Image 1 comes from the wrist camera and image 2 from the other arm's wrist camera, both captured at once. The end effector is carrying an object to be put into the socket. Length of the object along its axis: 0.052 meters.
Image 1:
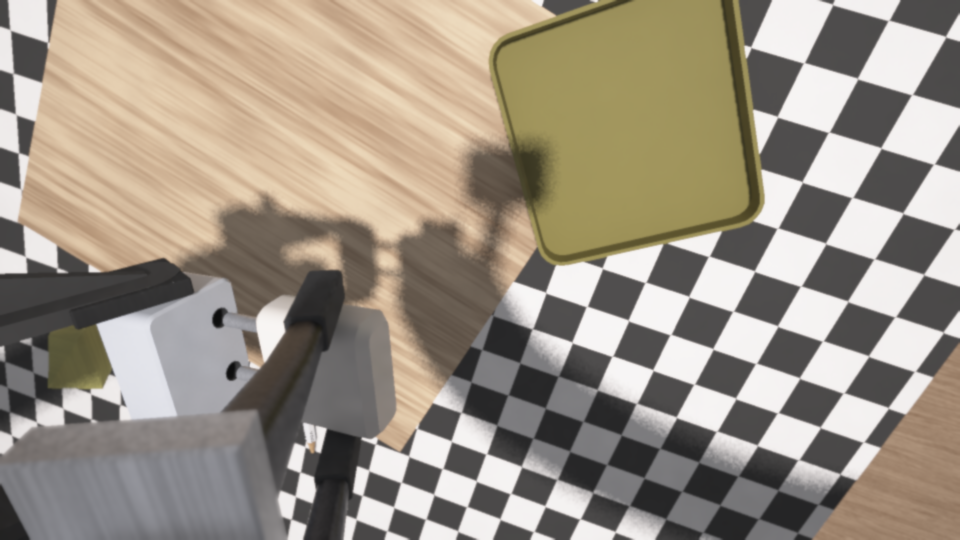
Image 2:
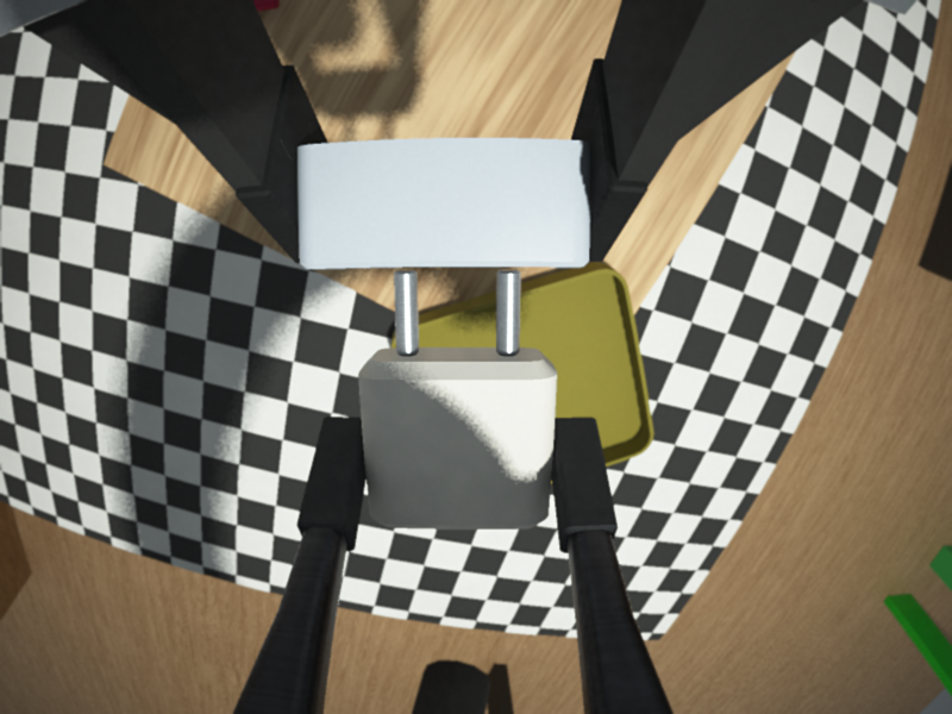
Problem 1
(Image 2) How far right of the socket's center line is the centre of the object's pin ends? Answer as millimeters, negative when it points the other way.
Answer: 0.0

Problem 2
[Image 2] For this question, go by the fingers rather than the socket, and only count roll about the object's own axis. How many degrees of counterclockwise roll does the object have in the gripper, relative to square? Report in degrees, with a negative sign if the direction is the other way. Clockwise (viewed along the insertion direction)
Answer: 0

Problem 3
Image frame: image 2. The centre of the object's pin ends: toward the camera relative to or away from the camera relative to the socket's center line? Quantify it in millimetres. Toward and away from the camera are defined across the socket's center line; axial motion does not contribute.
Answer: 0.0 mm

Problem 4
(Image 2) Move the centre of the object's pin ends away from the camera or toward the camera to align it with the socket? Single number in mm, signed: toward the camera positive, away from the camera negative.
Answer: 0.0

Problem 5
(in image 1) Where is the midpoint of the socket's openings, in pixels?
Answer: (227, 345)

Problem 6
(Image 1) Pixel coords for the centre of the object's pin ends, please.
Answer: (234, 346)

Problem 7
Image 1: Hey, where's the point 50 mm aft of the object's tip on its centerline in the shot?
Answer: (378, 376)

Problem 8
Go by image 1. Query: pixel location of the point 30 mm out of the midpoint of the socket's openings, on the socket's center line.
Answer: (309, 362)

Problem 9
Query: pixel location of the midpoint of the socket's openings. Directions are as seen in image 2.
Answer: (456, 255)

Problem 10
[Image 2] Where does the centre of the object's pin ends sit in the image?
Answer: (457, 269)

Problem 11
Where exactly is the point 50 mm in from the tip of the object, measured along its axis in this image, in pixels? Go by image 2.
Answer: (459, 510)

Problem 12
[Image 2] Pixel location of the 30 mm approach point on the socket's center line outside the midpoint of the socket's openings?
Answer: (458, 410)

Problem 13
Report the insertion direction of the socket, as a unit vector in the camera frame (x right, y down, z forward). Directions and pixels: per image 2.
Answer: [0.00, -0.97, -0.26]

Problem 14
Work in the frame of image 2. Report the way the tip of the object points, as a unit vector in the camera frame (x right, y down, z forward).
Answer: [0.00, -0.97, -0.26]

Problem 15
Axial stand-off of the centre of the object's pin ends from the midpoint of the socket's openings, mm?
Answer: 2.6 mm

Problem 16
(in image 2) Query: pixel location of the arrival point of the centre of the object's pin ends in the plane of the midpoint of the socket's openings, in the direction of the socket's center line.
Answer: (456, 255)

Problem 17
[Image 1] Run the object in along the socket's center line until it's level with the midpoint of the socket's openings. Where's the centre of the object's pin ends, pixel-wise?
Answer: (227, 345)
